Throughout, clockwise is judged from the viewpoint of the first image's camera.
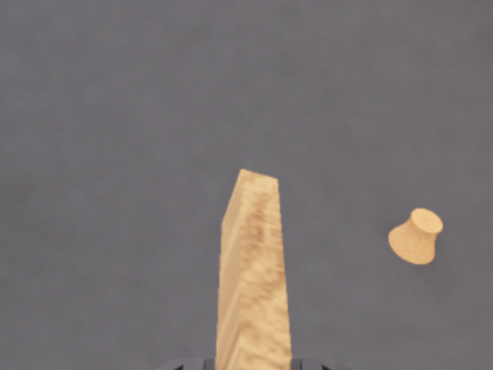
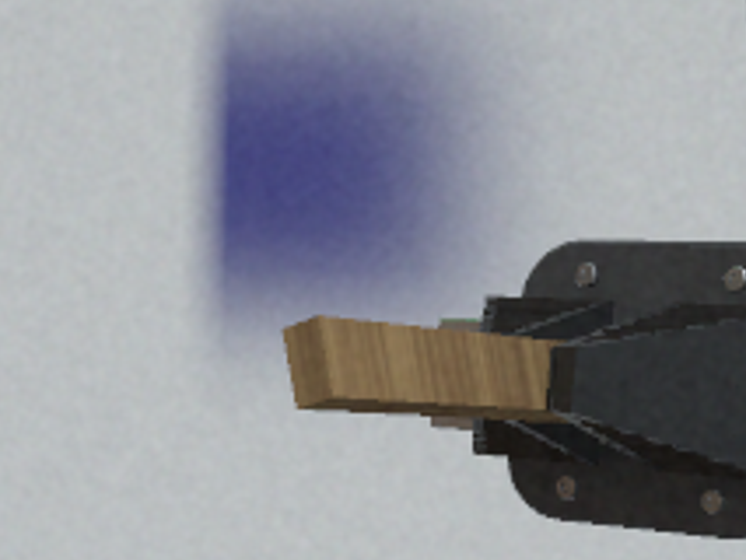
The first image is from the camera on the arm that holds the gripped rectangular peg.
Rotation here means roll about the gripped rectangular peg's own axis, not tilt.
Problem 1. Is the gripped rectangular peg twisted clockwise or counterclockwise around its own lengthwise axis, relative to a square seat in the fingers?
clockwise

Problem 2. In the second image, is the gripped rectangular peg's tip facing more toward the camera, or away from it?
toward
